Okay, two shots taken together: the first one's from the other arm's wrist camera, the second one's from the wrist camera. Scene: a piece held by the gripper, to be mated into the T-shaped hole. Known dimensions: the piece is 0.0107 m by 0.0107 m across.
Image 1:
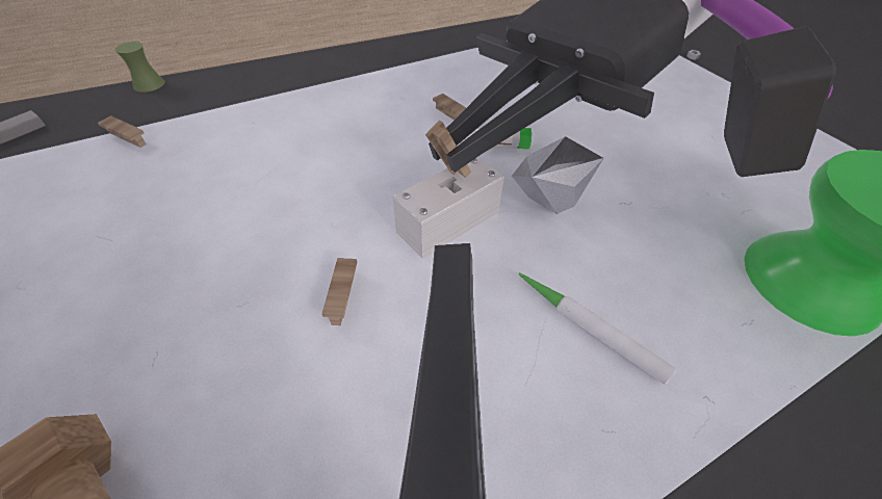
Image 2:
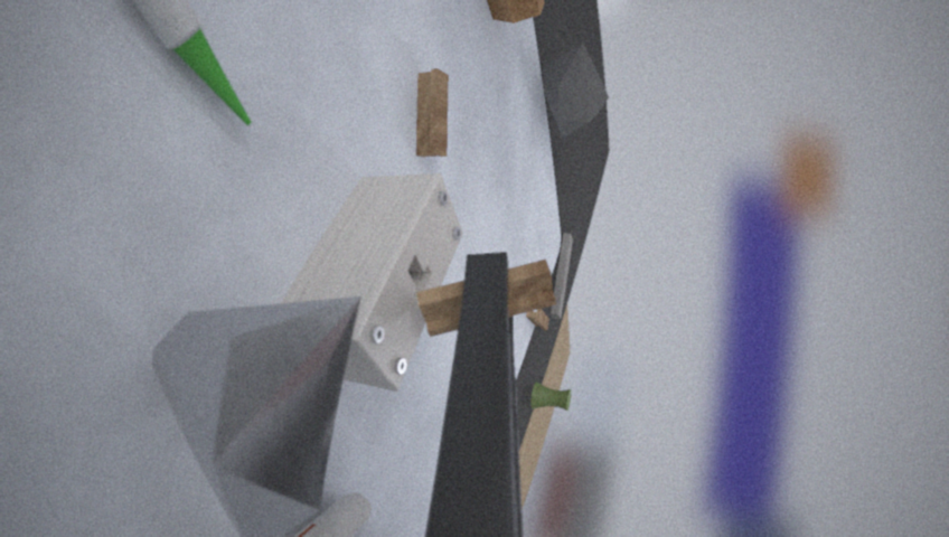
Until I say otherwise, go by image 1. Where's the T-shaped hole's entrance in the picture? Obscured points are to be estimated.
[451, 185]
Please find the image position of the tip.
[462, 170]
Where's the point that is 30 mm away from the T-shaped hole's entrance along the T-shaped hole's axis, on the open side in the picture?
[453, 142]
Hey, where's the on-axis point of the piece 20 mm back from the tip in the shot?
[450, 150]
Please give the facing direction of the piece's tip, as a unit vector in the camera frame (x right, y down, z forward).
[0.38, 0.39, 0.84]
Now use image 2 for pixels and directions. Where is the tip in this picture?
[422, 311]
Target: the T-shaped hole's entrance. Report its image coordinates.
[418, 275]
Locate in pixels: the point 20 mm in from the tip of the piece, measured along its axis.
[493, 292]
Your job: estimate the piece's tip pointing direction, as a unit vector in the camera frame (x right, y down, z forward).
[-0.97, 0.25, 0.01]
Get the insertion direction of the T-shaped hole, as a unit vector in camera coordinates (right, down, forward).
[-0.93, -0.06, 0.37]
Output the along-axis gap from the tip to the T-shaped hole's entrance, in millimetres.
4.4
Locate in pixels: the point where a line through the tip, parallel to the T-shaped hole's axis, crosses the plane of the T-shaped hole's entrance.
[408, 309]
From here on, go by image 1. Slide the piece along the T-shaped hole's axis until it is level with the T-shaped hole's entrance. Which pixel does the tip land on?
[462, 176]
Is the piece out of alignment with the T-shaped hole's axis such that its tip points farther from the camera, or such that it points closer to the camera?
Farther
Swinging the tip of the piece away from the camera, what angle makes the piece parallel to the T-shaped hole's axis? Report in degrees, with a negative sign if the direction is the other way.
-16
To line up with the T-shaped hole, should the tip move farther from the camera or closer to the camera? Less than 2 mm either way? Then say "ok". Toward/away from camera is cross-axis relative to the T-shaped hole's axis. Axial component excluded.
Closer
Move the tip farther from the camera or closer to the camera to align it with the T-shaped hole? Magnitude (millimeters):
8.8 mm closer
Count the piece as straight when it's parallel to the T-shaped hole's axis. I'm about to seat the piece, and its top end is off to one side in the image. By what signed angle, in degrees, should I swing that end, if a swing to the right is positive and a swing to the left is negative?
23°
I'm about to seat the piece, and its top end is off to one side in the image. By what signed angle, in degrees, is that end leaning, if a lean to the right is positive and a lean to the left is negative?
-23°
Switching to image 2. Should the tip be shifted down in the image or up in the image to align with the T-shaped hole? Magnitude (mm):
9.7 mm up
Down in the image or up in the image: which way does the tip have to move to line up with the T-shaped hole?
Up
